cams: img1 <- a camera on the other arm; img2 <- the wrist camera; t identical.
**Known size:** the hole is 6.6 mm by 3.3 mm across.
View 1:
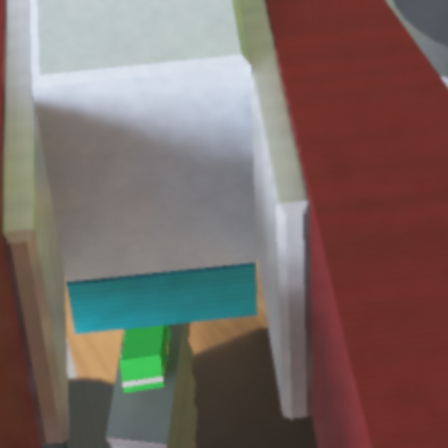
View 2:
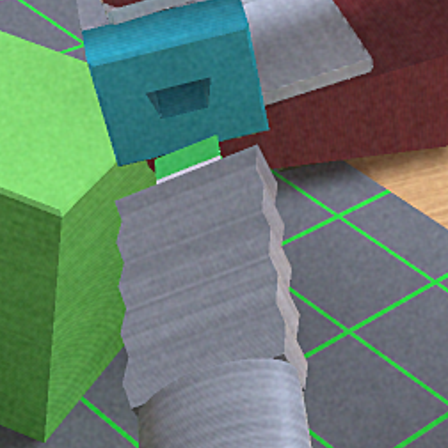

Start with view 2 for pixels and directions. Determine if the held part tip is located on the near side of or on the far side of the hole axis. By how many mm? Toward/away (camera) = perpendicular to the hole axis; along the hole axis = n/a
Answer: near side, 1.7 mm

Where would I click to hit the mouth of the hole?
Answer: (181, 99)

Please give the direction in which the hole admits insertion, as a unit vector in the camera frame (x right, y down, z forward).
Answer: [-0.17, -0.72, 0.67]

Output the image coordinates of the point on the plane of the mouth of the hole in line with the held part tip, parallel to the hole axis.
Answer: (174, 85)

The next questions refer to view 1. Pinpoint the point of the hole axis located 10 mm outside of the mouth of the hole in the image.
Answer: (165, 312)

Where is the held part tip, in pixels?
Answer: (144, 327)

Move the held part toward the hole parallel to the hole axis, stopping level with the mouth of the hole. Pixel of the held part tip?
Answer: (133, 232)

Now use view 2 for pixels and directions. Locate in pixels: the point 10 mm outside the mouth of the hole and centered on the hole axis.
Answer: (196, 158)

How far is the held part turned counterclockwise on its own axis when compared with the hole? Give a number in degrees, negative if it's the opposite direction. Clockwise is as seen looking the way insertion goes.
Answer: 13

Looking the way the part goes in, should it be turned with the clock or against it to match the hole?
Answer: With it

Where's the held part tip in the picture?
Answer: (192, 158)

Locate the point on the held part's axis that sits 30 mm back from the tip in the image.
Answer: (216, 388)

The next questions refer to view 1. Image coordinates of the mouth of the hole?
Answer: (157, 233)

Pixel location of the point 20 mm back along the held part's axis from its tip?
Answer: (158, 439)
